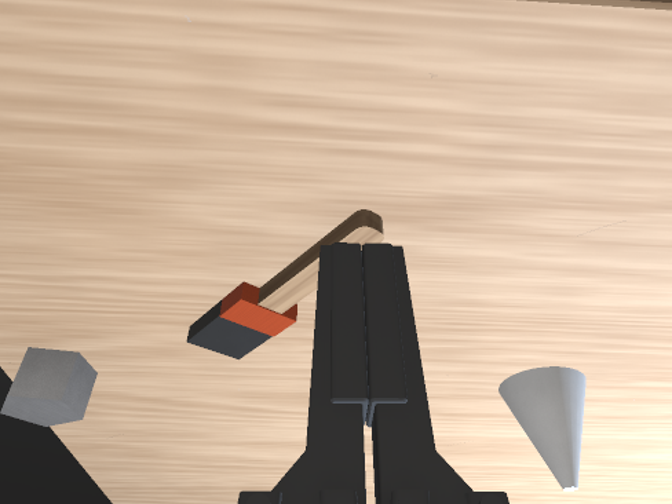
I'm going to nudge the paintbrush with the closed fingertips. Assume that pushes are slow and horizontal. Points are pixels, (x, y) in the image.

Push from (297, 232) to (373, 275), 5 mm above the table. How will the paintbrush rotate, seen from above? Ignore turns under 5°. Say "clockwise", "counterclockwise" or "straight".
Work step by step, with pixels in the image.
In the image, it goes mostly right.
The center of mass is at (270, 301).
The push's line passes above the center of mass.
Pushing right, above the center of mass, turns it clockwise.
Answer: clockwise
